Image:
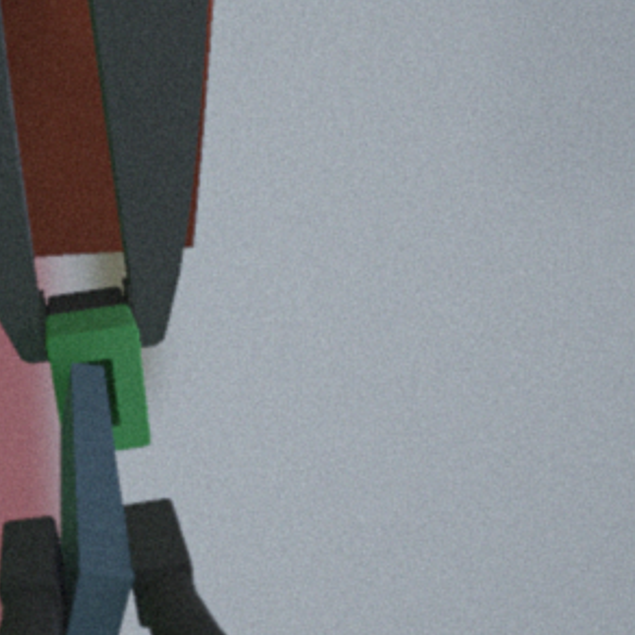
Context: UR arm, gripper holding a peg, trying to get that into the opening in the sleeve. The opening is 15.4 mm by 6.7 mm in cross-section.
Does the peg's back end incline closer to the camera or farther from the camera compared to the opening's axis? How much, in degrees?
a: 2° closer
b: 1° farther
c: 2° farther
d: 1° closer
c
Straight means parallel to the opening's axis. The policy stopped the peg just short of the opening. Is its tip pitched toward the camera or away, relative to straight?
Its tip is pitched toward the camera.
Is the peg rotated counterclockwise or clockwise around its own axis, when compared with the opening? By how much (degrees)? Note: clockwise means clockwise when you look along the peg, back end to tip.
clockwise, 17°
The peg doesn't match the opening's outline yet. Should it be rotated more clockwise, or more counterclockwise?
It should be rotated more counterclockwise.
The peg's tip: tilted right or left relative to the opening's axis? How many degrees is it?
right, 1°
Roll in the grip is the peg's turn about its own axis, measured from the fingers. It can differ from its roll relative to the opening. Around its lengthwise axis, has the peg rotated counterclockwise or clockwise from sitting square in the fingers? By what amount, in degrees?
clockwise, 17°
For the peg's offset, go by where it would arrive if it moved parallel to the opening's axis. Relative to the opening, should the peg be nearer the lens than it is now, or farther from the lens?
Farther
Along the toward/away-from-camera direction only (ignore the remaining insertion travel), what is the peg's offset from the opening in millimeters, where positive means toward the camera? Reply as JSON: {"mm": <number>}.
{"mm": 0.9}
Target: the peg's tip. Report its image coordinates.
[81, 398]
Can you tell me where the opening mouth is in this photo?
[100, 394]
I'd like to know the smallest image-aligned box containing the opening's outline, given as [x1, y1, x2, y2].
[79, 357, 121, 430]
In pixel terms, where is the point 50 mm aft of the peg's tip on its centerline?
[90, 540]
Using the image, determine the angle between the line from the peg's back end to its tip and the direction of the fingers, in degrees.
3°
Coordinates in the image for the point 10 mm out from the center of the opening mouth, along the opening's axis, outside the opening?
[104, 413]
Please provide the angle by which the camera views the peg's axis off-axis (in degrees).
24°
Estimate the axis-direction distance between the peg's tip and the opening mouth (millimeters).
2.7 mm
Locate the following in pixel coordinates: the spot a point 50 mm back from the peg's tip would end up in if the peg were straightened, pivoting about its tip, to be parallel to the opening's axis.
[97, 528]
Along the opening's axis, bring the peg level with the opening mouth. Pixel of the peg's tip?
[80, 393]
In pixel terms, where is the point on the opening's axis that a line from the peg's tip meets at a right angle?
[101, 399]
